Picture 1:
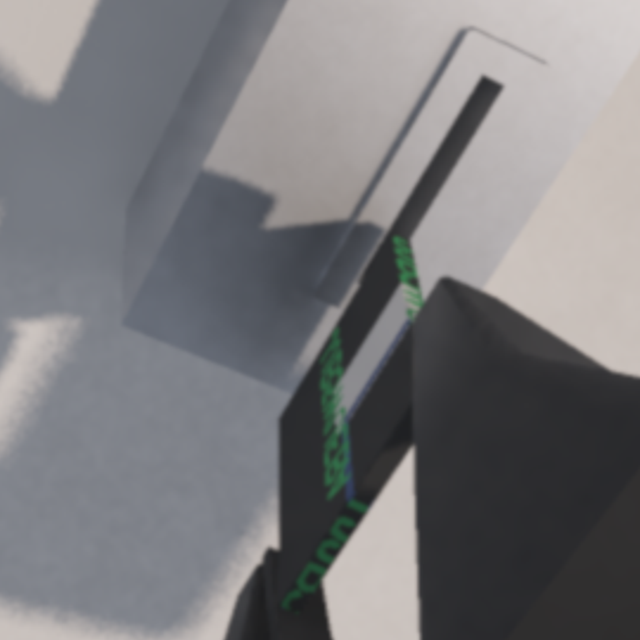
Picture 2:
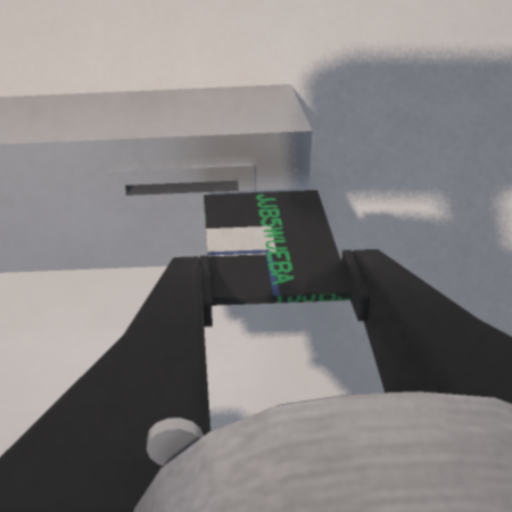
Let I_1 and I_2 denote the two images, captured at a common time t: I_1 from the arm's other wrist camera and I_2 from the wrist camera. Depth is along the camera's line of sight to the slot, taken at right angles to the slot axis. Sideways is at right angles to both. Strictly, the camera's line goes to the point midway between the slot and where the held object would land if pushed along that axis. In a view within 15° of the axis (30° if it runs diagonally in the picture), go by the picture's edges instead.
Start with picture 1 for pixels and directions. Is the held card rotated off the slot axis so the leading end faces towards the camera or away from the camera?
away
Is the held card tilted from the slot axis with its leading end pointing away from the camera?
yes
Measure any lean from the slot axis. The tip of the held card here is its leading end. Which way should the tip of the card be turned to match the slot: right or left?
Left
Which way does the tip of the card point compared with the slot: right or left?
Right
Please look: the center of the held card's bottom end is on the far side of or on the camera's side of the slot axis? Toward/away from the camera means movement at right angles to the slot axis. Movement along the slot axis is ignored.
far side
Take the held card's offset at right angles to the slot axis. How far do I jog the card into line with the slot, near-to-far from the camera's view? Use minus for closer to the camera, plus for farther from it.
-10.7 mm
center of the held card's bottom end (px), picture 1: (342, 331)
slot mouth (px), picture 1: (427, 188)
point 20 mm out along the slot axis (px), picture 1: (468, 280)
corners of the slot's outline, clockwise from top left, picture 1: (482, 74), (505, 85), (377, 292), (356, 283)
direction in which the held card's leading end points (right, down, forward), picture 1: [0.08, -0.47, 0.88]
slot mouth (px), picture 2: (182, 188)
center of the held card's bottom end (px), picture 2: (260, 195)
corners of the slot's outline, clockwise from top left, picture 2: (124, 185), (239, 180), (239, 191), (126, 195)
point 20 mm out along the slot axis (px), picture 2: (183, 237)
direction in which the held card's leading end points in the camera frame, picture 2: [-0.01, -0.58, 0.81]
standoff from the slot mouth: 3.1 mm
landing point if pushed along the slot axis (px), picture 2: (258, 189)
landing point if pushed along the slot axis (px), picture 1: (338, 317)
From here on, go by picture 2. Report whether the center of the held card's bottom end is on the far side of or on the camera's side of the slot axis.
far side
